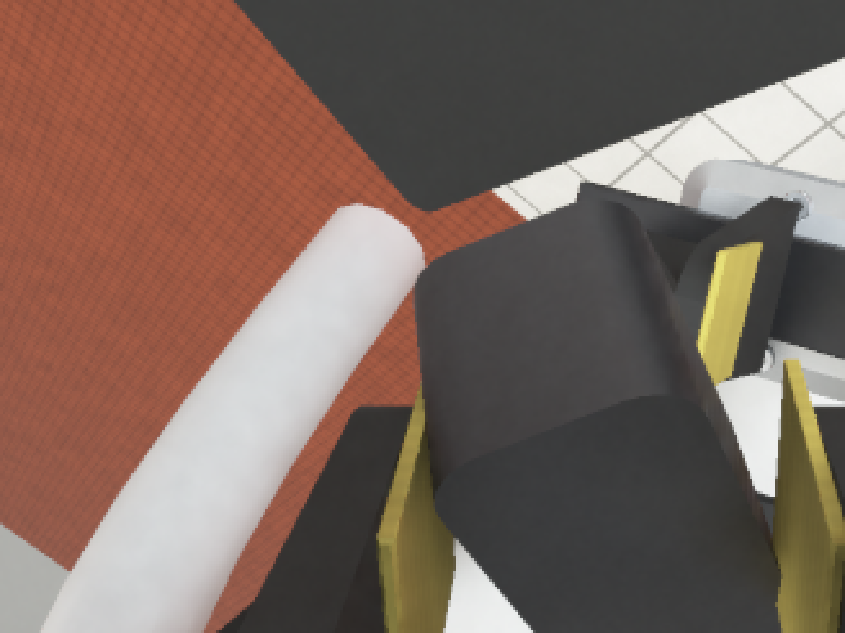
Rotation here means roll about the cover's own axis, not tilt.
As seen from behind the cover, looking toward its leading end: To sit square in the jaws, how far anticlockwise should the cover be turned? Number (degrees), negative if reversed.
-19
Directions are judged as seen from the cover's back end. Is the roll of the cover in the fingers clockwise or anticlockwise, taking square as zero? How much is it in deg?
19° anticlockwise
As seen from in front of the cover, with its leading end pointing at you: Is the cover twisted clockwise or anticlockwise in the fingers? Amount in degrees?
19° clockwise
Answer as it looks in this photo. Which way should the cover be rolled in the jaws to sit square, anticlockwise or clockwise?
clockwise
